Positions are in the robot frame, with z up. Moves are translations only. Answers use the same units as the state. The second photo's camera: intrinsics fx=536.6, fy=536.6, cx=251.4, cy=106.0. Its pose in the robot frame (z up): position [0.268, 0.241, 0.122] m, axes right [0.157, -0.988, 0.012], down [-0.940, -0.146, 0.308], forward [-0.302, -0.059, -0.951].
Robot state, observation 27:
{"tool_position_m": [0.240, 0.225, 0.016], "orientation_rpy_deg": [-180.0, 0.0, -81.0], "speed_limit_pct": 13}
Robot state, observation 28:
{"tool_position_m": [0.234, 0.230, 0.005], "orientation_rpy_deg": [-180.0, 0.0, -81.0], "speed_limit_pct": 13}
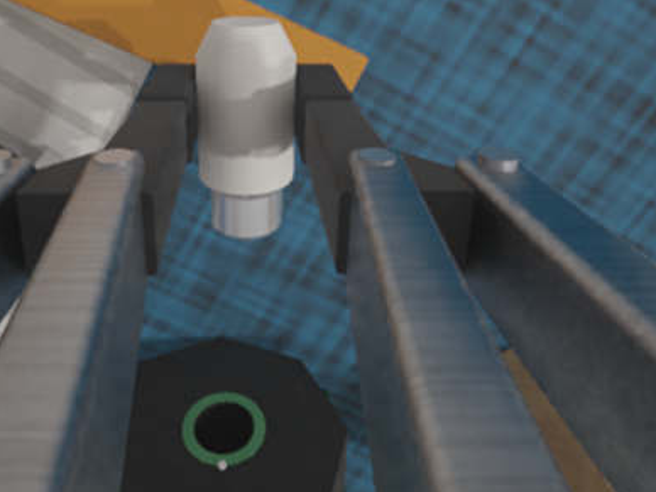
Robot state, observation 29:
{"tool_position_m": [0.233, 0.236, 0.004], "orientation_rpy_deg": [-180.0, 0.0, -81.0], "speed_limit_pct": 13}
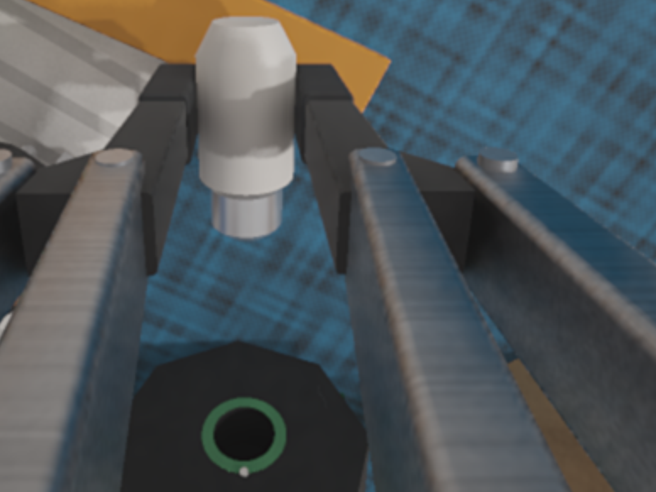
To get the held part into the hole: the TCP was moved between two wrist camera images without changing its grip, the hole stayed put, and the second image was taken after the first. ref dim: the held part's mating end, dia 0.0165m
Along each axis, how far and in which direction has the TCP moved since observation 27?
[-0.007, 0.011, -0.012]
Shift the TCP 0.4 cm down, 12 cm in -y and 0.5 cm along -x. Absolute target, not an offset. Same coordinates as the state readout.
[0.228, 0.116, 0.000]
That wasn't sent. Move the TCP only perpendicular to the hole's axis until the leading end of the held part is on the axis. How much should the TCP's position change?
[0.000, 0.001, 0.001]
